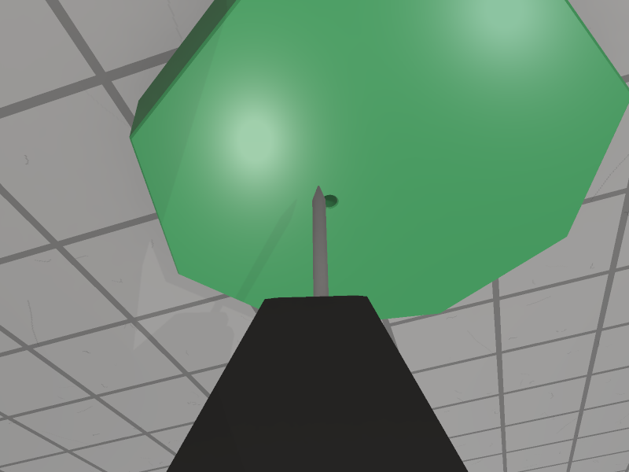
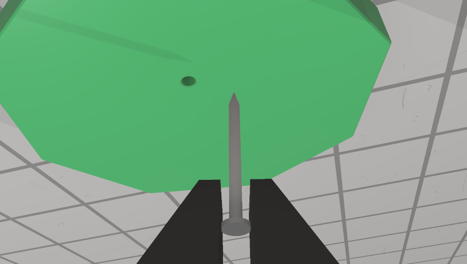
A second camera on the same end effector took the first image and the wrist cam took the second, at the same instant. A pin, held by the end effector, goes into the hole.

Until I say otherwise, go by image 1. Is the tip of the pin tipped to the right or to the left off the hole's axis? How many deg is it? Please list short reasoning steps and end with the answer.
Tip at [318, 186]
20 mm back along its center line: [320, 273]
If it were straight, that would be at [331, 267]
The difference has a component of 11.6 px to the left
At about 6.15 px/mm, that's 11.6 / 6.15 = 1.9 mm
Its rear end leans asin(1.9 / 20) = 5° that way, so its tip points to the right
=> right, 5 degrees
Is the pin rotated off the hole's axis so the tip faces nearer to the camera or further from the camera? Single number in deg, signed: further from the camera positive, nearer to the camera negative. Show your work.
Tip at [318, 186]
20 mm back along its center line: [320, 273]
If it were straight, that would be at [331, 267]
The difference has a component of 5.0 px further from the camera
At about 3.92 px/mm, that's 5.0 / 3.92 = 1.3 mm
Its rear end leans asin(1.3 / 20) = 4° that way, so its tip points nearer to the camera
=> -4
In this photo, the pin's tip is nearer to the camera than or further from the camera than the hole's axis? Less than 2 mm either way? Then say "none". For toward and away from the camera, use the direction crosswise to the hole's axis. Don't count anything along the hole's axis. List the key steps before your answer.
Image 1: tip at [318, 186], hole at [329, 201]
Image 2: tip at [233, 93], hole at [188, 81]
Let g be the gap along the axis, d the offset away from image 1's camera, and s the offset to the right in image 1
s ≈ -1.6 mm
In image 1 it looks -3.2 mm out along the axis: 0.68 g + 0.73 d + 0.01 s = -3.2
In image 2 it looks 10.3 mm across the axis (right is positive): -0.99 d + 0.17 s = 10.3
Solving: g = 6.8 mm, d = -10.7 mm
=> nearer
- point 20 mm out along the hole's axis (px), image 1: [341, 274]
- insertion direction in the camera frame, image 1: [-0.10, -0.72, 0.69]
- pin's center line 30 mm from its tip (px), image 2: [235, 209]
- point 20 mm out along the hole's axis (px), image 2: [191, 152]
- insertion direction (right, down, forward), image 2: [-0.08, -0.82, 0.56]
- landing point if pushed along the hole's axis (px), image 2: [231, 71]
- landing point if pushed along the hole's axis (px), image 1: [315, 164]
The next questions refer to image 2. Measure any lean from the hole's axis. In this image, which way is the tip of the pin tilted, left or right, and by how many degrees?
Right, 4 degrees
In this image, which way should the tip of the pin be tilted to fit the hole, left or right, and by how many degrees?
Left, 4 degrees
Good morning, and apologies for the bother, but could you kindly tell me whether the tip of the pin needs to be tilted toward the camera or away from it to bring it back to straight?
Toward
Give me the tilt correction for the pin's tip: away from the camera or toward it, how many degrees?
Toward the camera, 5°
